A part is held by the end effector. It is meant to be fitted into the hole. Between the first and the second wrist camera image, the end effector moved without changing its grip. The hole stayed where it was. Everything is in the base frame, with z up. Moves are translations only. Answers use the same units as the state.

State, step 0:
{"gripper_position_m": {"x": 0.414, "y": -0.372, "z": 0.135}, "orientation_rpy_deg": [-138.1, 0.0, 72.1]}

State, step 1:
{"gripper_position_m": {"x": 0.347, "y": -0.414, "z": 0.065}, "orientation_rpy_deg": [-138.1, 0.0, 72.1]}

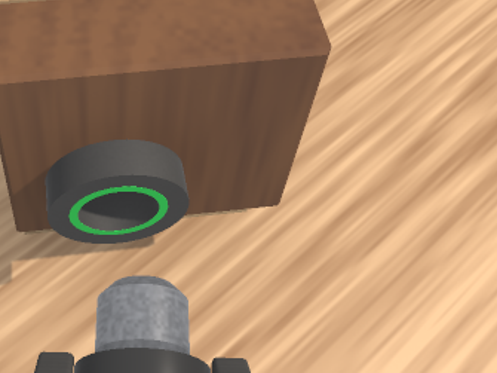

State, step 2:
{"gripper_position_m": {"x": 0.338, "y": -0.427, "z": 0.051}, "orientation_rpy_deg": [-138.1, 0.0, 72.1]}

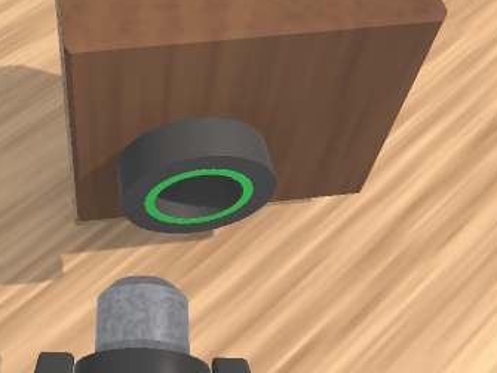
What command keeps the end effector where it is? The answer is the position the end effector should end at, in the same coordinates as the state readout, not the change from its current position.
{"x": 0.338, "y": -0.427, "z": 0.051}
